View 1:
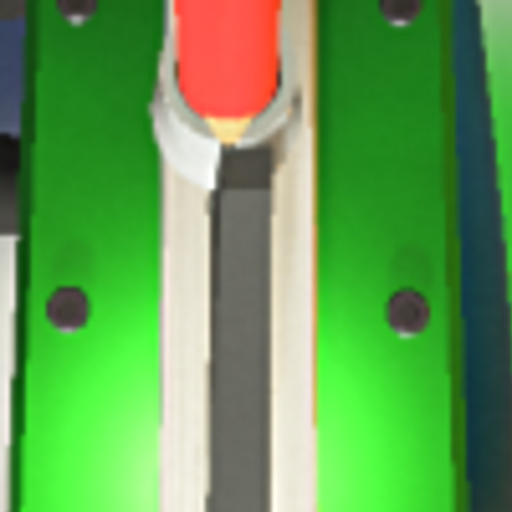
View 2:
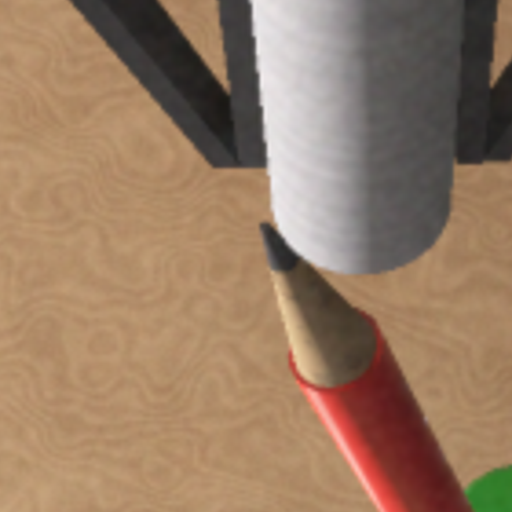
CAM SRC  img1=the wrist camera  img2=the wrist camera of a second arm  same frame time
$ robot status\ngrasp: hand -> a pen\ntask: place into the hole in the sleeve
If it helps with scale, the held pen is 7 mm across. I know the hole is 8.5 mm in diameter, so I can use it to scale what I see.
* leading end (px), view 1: [228, 148]
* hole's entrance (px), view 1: [228, 70]
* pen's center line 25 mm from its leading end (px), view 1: [227, 27]
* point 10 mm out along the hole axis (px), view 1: [229, 55]
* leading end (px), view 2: [264, 225]
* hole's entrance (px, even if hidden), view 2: [362, 198]
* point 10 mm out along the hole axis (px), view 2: [364, 282]
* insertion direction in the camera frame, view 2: [-0.01, -0.55, -0.84]
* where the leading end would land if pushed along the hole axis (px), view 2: [261, 200]
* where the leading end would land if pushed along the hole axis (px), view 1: [228, 151]
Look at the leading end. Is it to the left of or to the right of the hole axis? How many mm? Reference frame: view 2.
left, 6 mm
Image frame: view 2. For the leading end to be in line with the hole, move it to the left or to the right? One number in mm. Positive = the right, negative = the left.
6
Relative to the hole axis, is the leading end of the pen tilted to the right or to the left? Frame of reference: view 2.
left
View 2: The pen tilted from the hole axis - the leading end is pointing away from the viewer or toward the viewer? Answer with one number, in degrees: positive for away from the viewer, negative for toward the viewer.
1
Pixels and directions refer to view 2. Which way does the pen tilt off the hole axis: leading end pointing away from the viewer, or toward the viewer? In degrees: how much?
away, 1°
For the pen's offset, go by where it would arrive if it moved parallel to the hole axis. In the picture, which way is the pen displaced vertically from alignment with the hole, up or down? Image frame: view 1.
Down
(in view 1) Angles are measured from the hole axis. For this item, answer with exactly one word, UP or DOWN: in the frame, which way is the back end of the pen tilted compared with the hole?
UP
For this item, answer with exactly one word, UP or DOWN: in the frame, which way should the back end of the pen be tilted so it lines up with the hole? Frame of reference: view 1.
DOWN
